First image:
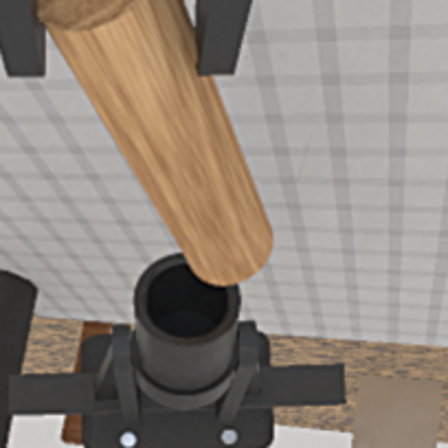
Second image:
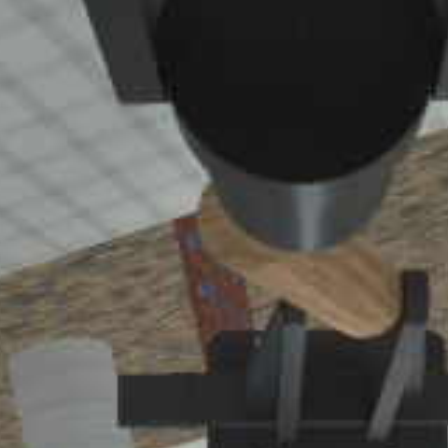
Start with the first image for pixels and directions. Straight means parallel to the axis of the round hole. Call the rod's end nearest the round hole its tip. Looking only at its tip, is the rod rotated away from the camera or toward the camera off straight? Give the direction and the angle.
Away from the camera, 3°
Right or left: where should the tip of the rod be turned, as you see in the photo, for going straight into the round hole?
left
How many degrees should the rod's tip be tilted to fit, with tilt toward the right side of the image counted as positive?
-18°
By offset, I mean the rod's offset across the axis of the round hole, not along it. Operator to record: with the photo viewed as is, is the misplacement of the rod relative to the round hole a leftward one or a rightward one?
Rightward
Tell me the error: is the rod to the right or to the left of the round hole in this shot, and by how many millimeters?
To the right, 7.2 millimeters
